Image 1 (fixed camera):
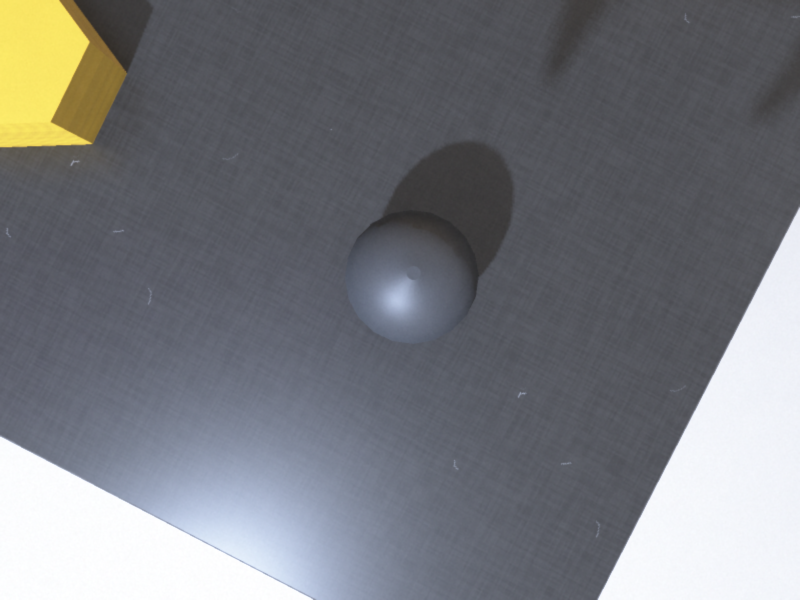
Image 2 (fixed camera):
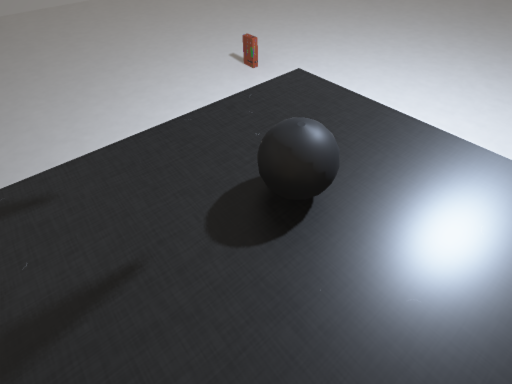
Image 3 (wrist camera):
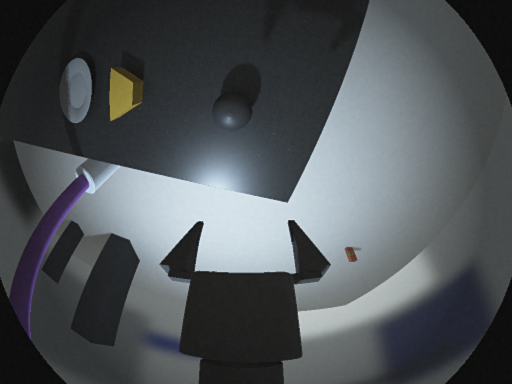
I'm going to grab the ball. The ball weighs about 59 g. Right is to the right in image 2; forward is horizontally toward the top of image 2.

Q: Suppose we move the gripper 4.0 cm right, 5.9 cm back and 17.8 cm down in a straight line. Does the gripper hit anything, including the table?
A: Yes.
